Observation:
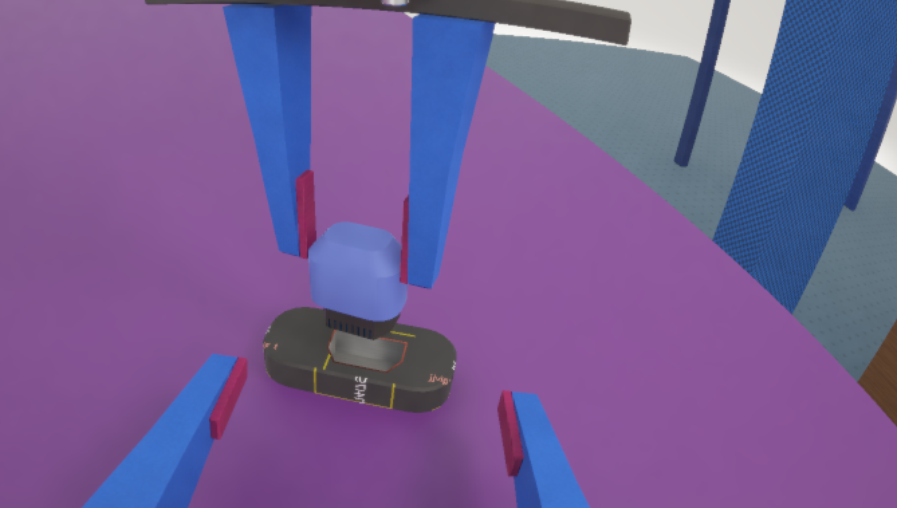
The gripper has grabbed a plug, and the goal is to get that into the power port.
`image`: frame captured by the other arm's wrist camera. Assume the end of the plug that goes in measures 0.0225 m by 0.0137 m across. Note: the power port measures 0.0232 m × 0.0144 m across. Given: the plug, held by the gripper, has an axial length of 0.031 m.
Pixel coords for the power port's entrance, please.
x=365, y=351
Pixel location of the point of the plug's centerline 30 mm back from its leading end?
x=358, y=239
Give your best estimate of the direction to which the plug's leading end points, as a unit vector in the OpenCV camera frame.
[-0.02, 0.81, 0.58]
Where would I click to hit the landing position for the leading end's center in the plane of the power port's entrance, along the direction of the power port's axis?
x=357, y=337
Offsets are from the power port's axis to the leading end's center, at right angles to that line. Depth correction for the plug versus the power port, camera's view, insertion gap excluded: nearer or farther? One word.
nearer
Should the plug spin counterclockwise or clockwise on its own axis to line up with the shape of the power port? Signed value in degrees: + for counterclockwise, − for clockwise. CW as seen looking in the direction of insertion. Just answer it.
9.7
